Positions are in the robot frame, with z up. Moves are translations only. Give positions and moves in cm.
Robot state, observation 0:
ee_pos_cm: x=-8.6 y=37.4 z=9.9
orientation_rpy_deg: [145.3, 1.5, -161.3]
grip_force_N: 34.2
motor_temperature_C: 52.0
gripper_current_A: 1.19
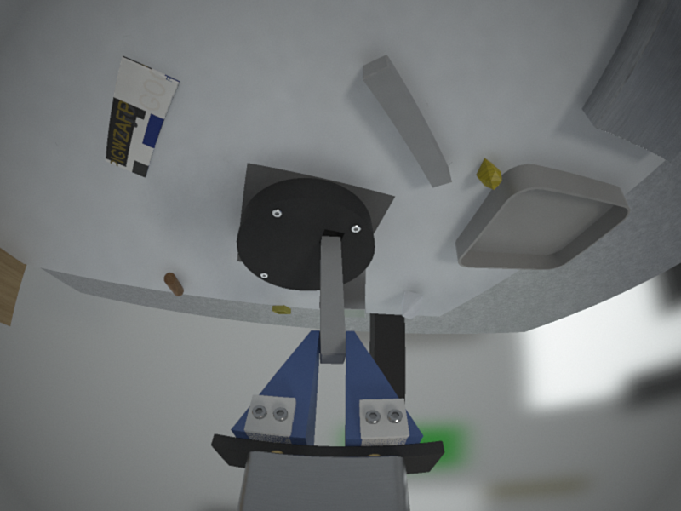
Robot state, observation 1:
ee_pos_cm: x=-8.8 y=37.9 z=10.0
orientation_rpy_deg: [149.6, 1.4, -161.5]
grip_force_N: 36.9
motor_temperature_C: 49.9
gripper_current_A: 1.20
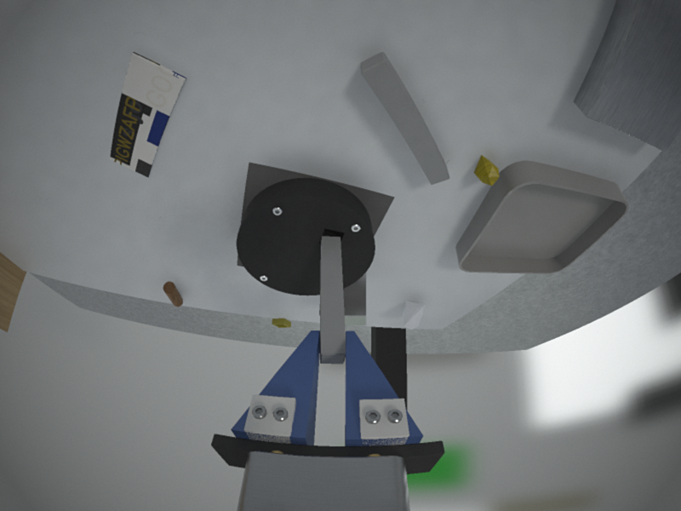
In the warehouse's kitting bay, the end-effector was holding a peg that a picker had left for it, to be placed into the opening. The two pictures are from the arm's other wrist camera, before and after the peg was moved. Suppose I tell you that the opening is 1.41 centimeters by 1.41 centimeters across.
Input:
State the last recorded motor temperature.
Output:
49.9 C
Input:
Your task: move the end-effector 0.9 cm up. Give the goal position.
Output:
x=-8.8 y=37.9 z=10.9
